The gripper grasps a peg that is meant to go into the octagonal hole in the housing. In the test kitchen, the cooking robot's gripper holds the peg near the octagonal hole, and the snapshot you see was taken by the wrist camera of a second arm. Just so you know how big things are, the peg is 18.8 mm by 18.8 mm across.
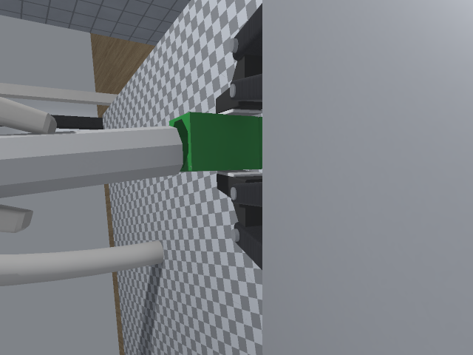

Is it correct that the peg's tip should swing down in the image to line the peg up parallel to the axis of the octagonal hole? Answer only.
Yes
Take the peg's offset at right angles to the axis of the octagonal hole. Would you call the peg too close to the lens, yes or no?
No
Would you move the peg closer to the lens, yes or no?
Yes
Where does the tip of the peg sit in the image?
[174, 150]
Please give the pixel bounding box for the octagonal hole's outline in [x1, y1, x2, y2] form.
[170, 119, 188, 168]
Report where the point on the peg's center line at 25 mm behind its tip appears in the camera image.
[109, 156]
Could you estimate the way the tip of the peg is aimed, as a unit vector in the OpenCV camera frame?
[0.85, -0.13, 0.50]
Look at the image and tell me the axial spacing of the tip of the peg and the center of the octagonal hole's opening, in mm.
1.3
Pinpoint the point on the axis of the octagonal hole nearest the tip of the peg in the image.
[175, 144]
